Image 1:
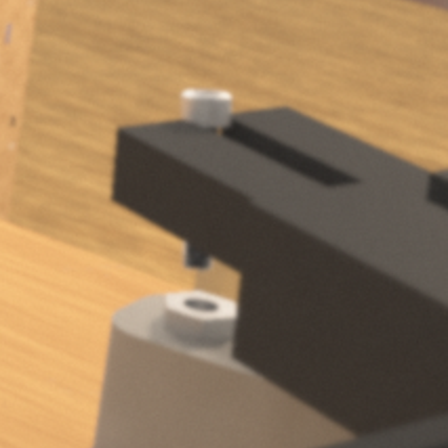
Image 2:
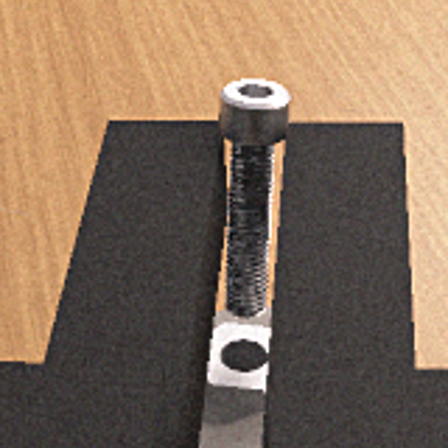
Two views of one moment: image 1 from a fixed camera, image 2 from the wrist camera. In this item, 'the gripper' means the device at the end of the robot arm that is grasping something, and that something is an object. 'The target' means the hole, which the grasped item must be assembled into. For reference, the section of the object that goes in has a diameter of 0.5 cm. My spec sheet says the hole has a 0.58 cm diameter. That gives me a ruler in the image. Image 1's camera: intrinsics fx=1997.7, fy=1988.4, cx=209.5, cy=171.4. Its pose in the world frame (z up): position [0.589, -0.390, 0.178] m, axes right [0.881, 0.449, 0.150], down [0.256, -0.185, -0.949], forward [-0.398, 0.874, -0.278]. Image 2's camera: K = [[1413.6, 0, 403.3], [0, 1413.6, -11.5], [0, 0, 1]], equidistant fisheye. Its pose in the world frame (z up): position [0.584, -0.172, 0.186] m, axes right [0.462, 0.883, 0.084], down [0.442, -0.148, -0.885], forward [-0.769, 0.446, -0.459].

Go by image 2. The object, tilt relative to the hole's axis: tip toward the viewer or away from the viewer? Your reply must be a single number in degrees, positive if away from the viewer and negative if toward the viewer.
-10
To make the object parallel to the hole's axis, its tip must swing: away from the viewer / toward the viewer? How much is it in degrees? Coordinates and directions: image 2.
Away, 10°
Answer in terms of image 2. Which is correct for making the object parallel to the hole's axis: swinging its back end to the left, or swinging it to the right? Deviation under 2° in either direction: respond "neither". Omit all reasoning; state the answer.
neither
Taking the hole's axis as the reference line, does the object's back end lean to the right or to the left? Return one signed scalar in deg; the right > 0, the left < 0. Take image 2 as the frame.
1
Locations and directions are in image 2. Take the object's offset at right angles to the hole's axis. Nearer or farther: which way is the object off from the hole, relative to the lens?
Farther
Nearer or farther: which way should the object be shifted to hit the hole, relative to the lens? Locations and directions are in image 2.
Nearer
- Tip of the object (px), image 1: (197,267)
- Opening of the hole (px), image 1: (201,305)
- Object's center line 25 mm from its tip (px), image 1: (205,109)
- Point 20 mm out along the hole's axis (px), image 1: (220,183)
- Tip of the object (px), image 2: (245,308)
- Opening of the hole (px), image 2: (244,355)
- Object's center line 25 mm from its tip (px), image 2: (254,112)
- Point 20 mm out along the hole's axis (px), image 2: (247,221)
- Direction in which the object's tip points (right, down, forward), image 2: [-0.09, 0.95, 0.30]
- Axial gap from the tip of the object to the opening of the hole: 0.54 cm
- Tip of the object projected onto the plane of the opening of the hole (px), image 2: (244,342)
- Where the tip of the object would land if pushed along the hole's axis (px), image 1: (192,299)
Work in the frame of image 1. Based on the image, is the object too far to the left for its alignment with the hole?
Yes
